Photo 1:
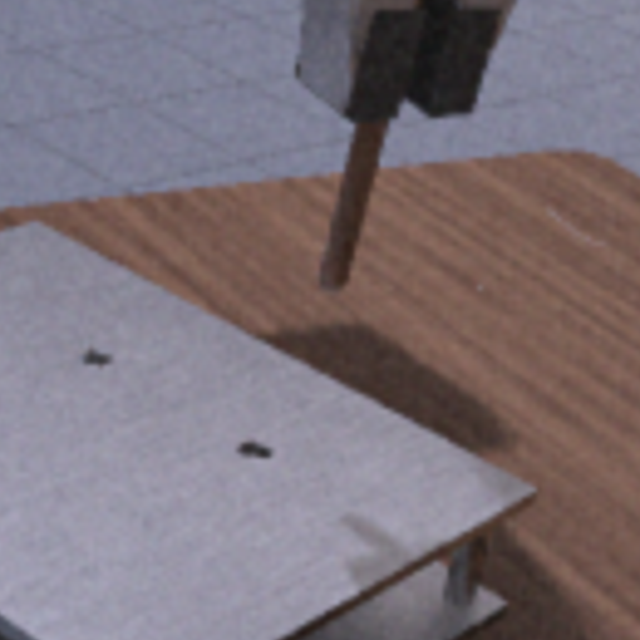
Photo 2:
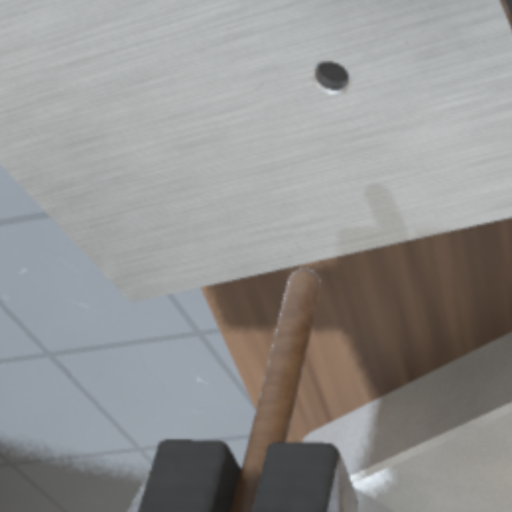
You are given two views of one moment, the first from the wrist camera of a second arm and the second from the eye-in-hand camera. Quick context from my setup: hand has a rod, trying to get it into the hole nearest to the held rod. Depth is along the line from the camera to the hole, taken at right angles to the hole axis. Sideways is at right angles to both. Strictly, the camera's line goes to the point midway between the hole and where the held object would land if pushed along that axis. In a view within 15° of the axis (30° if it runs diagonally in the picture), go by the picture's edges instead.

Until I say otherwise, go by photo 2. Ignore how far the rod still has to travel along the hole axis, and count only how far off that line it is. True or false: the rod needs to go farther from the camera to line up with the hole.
False

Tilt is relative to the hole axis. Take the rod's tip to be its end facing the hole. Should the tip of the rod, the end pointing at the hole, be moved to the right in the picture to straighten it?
Yes

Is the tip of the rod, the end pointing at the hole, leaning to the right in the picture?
No

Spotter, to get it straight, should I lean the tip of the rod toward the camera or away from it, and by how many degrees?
Away from the camera, 4°

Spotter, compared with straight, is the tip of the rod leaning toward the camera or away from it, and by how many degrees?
Toward the camera, 4°

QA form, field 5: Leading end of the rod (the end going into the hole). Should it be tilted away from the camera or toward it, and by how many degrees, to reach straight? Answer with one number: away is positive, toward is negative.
4°

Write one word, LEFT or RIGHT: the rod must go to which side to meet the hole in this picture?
LEFT
